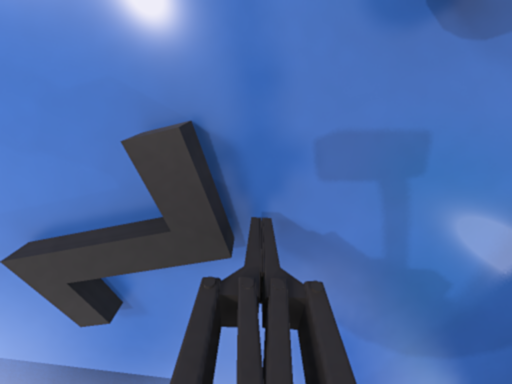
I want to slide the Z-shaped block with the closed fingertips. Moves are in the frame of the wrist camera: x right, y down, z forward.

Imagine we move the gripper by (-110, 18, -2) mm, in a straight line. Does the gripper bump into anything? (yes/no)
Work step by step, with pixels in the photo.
Path of the gripper's tip: (260, 232) to (86, 260)
Height above the table: 13 mm to 25 mm
After 13 mm, a finger hits the Z-shaped block at (229, 253).
Answer: yes

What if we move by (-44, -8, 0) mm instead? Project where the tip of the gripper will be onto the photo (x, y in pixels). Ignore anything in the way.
(191, 219)

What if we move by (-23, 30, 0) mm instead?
(225, 279)

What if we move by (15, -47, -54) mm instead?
(304, 134)

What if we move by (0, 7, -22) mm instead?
(261, 254)

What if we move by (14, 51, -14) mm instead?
(285, 327)
